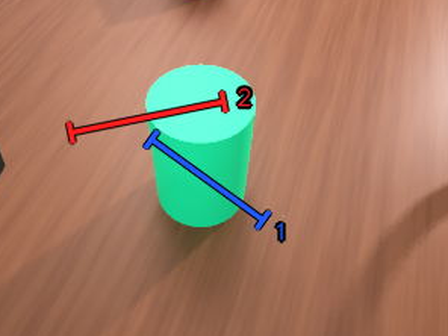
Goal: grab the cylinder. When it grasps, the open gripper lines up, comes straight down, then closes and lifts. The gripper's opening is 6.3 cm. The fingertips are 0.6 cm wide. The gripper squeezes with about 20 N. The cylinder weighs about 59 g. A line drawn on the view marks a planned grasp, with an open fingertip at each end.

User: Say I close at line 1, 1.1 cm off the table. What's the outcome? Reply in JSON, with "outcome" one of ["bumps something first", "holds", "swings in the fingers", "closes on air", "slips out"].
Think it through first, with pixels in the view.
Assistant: Open fingertips: (151, 139) and (263, 220)
Way in: clear.
The fingers overlap it by 4.4 cm from their tips.
Width at the pads: 3.8 cm
Once gripped, the pads press on it head-on.
Weight: about 59 g
Center of mass: (201, 149), 0.1 cm horizontally from the middle of where it's gripped
The pads can hold that.
Answer: {"outcome": "holds"}
